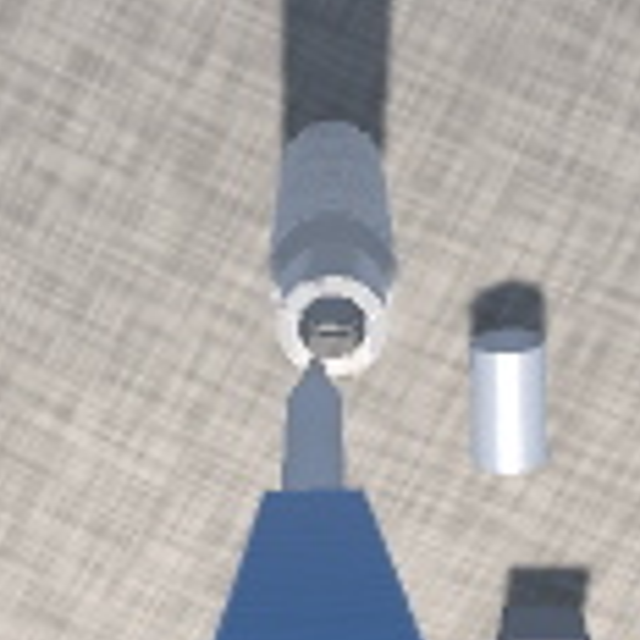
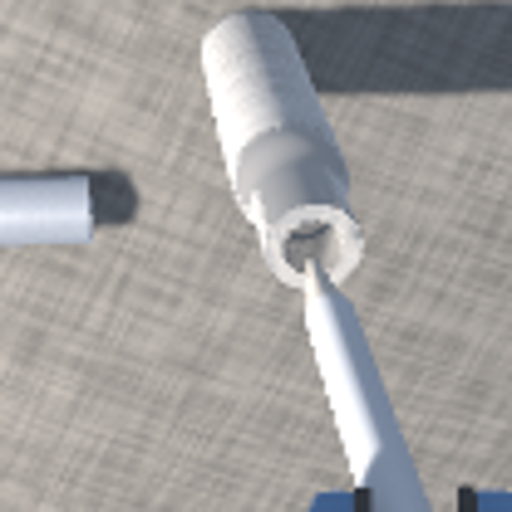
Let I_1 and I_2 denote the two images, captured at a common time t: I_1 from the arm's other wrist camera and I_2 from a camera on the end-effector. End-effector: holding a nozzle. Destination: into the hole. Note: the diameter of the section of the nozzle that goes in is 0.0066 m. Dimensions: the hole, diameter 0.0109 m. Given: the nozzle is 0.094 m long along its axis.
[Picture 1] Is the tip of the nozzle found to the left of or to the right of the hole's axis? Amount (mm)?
left, 2 mm

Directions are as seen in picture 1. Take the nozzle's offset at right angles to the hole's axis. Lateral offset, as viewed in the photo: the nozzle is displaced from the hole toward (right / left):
Left

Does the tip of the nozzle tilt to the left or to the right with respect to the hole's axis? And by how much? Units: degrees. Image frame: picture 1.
0°

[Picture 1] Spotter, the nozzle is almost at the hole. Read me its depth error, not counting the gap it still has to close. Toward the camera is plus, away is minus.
-2 mm

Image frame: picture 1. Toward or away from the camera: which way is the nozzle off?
Away from the camera

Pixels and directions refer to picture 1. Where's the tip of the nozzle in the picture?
(315, 358)

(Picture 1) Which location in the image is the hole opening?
(332, 326)

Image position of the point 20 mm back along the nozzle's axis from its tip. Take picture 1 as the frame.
(314, 406)

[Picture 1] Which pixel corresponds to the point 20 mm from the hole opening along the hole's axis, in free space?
(332, 370)

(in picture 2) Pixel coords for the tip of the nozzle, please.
(312, 261)

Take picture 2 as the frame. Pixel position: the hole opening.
(314, 247)

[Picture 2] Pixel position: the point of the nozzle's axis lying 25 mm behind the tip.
(336, 333)

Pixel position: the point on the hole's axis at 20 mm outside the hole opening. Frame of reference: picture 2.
(332, 301)

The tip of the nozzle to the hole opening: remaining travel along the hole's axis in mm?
10 mm

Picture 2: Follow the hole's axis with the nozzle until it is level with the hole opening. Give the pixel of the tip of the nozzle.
(304, 236)

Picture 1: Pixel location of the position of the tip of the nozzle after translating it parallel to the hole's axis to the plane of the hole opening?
(316, 337)

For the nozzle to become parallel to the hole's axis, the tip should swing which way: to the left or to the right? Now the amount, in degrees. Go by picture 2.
0°

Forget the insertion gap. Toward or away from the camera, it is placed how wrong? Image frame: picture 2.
Too much toward the camera
